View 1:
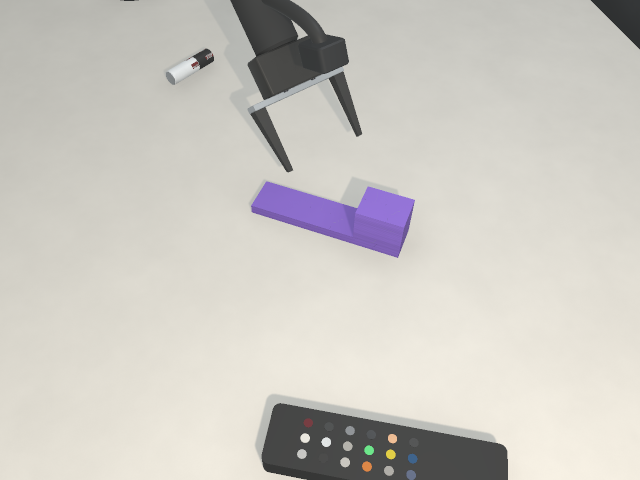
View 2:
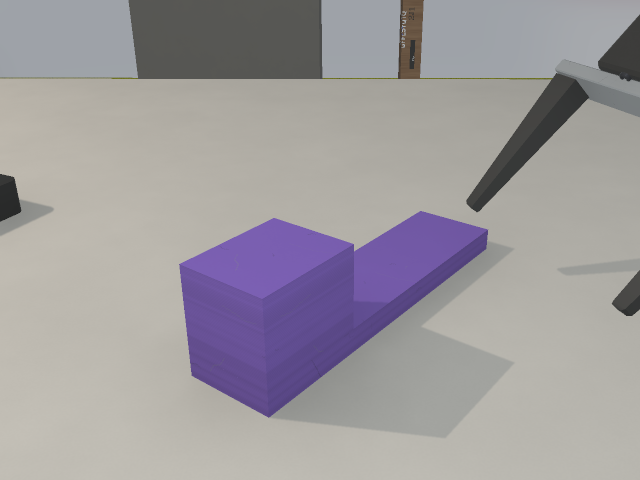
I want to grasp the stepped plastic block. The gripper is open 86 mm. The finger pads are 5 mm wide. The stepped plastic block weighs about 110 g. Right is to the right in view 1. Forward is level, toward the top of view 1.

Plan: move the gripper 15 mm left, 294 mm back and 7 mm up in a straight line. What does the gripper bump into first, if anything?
The stepped plastic block
